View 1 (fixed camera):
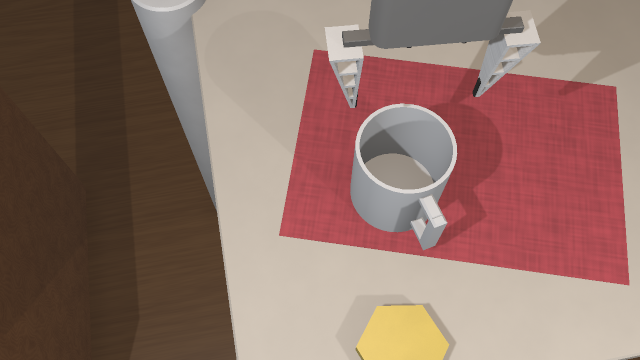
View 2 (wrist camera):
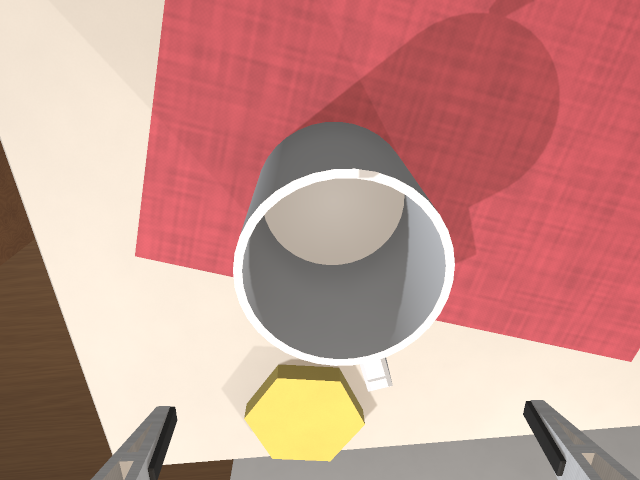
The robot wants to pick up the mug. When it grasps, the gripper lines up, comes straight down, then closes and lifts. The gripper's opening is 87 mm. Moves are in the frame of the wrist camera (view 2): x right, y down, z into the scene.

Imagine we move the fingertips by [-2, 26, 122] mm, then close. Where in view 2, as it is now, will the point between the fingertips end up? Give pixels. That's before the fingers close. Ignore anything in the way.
[331, 376]

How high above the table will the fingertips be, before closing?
63 mm

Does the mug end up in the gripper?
No

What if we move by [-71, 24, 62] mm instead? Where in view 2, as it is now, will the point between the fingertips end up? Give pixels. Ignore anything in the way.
[153, 415]
